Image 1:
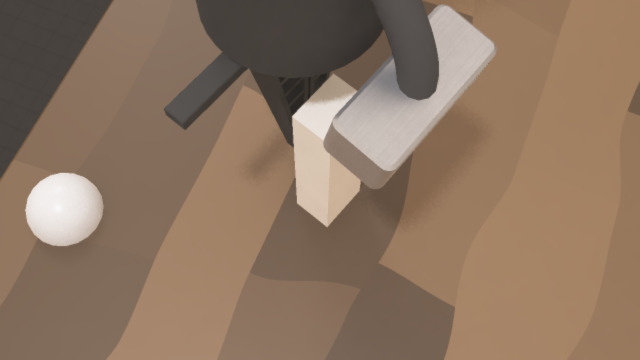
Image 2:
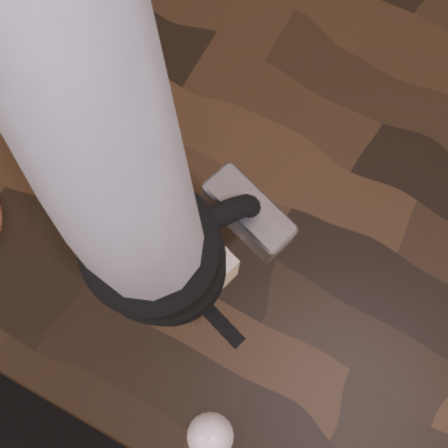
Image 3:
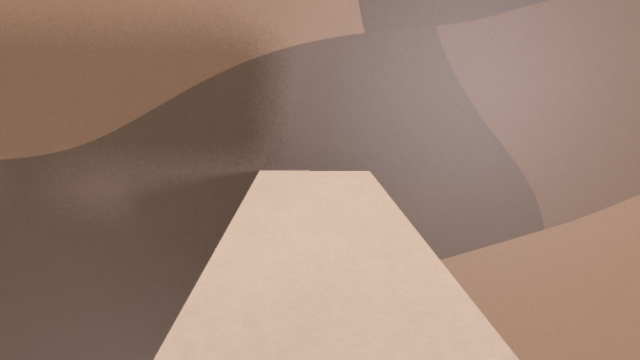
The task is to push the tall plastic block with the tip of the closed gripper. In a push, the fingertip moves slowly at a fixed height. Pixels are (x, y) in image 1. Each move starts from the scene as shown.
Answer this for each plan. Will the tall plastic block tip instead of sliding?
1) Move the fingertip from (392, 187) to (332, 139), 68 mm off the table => Yes.
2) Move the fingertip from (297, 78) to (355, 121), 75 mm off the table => Yes.
